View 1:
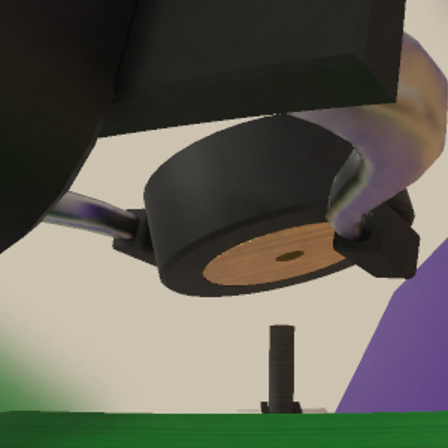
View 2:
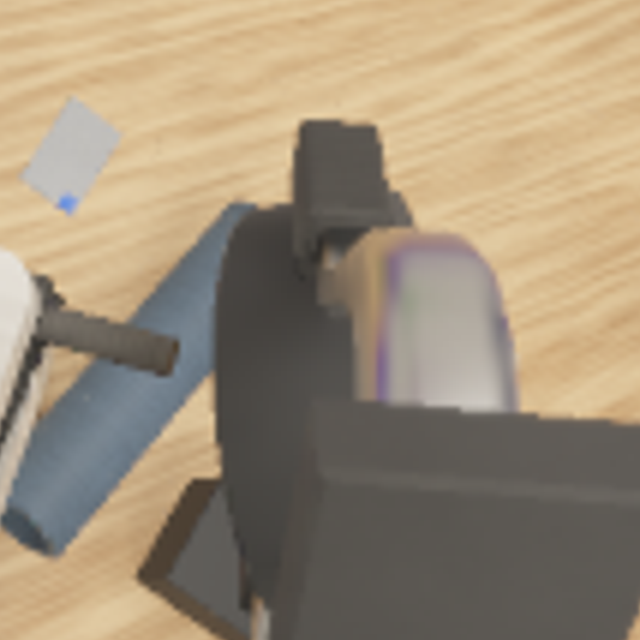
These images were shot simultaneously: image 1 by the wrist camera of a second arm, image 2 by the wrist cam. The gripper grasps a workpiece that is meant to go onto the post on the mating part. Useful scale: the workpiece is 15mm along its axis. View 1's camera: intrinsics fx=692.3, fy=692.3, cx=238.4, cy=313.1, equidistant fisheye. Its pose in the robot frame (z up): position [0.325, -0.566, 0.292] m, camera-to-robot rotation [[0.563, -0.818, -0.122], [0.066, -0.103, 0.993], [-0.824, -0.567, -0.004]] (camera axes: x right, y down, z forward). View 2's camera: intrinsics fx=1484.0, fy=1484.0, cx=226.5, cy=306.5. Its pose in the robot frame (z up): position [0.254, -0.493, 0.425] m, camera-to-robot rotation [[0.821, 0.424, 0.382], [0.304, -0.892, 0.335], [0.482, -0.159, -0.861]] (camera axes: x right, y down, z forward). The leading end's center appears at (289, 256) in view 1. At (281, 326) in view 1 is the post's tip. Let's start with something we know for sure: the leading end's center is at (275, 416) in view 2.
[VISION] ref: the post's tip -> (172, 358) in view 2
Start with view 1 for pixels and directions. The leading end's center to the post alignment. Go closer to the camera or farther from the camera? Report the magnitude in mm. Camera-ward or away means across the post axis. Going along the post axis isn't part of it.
Farther, 2.7 mm
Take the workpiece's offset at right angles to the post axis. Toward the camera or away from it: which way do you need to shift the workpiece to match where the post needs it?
Away
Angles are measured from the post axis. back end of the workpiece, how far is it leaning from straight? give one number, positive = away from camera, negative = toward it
+17°
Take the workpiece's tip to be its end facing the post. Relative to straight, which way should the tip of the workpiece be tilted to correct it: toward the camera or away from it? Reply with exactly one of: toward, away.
away
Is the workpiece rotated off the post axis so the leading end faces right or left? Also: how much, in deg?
Right, 14 degrees
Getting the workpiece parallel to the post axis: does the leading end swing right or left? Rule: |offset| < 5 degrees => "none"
Left
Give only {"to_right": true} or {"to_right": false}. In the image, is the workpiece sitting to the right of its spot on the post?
{"to_right": true}
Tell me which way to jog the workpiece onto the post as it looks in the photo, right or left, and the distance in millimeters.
Left, 1.3 millimeters
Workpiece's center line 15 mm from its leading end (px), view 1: (268, 177)
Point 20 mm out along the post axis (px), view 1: (282, 211)
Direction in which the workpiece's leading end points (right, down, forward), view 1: [0.23, 0.95, -0.21]
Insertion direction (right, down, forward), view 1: [0.00, 0.99, 0.10]
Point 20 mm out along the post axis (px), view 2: (352, 409)
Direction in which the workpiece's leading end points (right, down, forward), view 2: [-0.95, 0.11, 0.29]
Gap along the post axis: 12.3 mm
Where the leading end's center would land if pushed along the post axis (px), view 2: (166, 385)
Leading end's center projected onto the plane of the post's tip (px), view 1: (289, 328)
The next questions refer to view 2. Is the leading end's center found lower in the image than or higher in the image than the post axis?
Lower
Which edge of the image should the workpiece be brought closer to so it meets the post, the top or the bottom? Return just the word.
top
